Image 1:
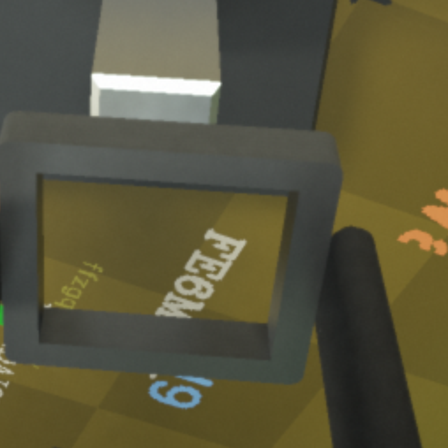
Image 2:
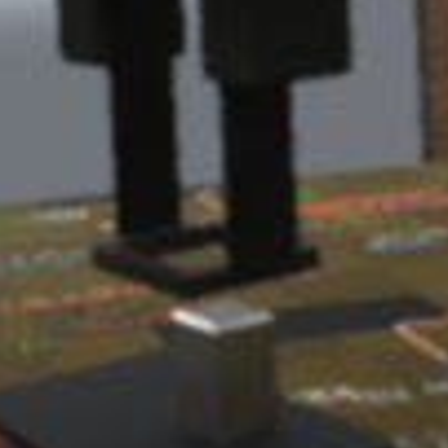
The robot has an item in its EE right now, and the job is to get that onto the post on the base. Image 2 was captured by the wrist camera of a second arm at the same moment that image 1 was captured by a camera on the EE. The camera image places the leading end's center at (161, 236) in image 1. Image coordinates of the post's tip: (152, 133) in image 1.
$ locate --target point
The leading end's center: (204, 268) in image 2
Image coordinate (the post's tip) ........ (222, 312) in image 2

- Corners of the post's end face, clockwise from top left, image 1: (99, 87), (211, 94), (203, 177), (97, 170)
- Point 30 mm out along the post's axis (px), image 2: (213, 150)
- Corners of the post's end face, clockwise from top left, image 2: (178, 311), (228, 299), (266, 313), (216, 325)
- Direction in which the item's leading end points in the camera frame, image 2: [0.06, 1.00, 0.04]
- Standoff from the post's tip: 9.3 mm
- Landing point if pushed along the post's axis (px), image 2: (206, 318)
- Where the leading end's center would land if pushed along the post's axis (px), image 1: (163, 166)
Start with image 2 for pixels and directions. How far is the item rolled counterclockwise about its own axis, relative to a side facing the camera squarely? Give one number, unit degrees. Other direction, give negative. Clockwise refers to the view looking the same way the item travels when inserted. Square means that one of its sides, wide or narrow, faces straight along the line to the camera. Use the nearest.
36
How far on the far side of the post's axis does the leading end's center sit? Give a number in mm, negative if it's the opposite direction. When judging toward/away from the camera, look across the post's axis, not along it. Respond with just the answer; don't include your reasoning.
-3.8
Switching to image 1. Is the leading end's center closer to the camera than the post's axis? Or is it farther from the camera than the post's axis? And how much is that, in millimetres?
Farther, 4.6 mm
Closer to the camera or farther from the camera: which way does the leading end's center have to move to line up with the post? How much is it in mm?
Closer, 4.6 mm
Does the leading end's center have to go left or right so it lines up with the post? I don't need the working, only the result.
Left
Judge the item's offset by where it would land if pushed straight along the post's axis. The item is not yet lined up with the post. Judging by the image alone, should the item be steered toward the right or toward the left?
Toward the left
